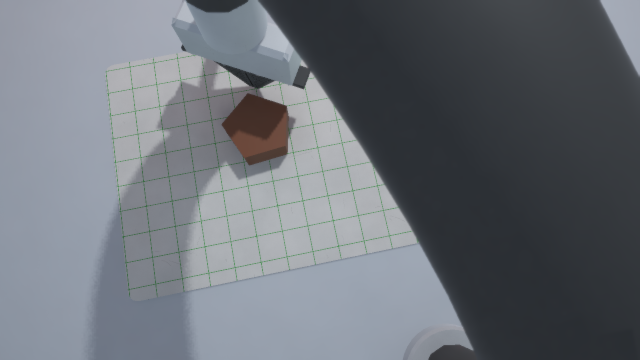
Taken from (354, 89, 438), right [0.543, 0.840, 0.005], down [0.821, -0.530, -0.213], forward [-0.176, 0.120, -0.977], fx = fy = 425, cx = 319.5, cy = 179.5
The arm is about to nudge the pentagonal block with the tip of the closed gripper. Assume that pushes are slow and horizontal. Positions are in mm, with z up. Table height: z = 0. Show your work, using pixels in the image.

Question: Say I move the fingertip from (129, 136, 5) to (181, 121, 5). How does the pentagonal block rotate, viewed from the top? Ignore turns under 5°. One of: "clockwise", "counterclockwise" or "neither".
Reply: Center of mass: (259, 130)
Path: (243, 73) to (256, 117)
The line of the push goes through the center of mass.
That leaves almost no lever to turn it.
Answer: neither
